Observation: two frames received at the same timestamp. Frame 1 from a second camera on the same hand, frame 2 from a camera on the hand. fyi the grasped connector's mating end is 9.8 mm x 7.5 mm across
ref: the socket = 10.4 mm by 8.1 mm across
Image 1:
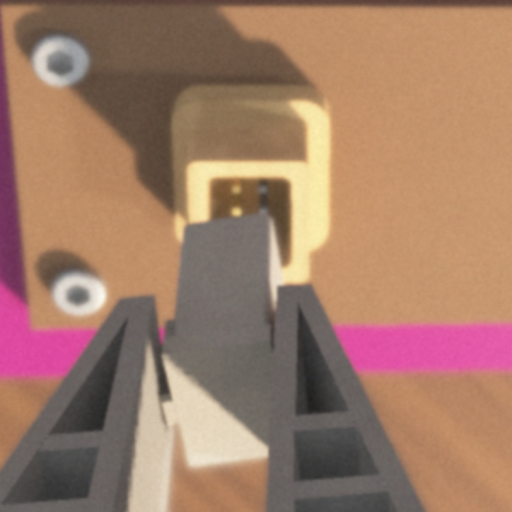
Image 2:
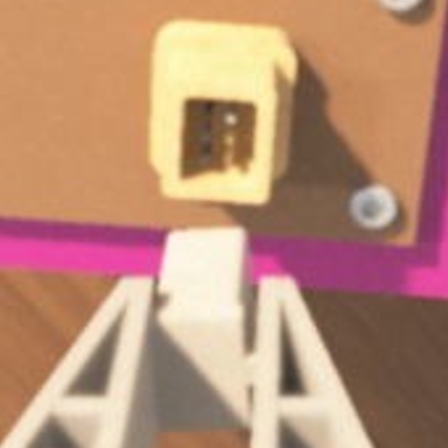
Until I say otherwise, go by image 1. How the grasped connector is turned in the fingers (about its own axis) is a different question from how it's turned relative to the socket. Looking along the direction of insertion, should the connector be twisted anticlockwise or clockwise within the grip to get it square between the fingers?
clockwise
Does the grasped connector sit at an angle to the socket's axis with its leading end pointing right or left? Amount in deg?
0 degrees
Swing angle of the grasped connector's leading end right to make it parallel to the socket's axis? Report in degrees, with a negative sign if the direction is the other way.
0
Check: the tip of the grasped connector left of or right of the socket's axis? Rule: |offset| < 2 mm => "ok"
ok
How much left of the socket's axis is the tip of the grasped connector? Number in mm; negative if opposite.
1.0
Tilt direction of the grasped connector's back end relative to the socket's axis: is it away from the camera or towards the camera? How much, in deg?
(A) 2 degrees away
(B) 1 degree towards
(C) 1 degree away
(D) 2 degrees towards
A
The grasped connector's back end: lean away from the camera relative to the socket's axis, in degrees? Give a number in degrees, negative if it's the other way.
2
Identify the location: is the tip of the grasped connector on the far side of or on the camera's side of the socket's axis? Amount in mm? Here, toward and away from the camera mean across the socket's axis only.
camera's side, 6.3 mm
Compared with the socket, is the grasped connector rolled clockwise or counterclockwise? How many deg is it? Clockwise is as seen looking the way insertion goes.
counterclockwise, 8 degrees
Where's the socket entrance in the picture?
(249, 223)
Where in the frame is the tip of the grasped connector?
(235, 262)
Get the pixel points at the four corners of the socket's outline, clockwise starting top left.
(204, 176), (292, 176), (292, 268), (207, 269)
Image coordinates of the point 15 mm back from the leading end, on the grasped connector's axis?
(230, 377)
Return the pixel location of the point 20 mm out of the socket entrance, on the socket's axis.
(243, 350)
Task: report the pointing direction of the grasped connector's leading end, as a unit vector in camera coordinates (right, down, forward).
[-0.08, -0.51, 0.86]
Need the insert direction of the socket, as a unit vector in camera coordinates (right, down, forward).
[-0.08, -0.47, 0.88]
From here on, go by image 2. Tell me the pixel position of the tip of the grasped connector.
(212, 273)
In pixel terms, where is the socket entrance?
(217, 142)
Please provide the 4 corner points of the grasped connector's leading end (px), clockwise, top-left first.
(168, 230), (246, 226), (254, 314), (178, 318)
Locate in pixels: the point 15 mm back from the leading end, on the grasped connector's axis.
(201, 356)
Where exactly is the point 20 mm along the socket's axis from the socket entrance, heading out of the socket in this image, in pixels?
(206, 236)
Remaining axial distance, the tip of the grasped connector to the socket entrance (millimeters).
16.1 mm
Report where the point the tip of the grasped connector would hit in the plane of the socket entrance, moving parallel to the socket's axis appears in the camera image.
(220, 195)
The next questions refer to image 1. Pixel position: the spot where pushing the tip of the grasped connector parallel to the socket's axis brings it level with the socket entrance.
(241, 166)
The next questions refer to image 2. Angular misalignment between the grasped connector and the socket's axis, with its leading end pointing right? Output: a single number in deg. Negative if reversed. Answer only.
0
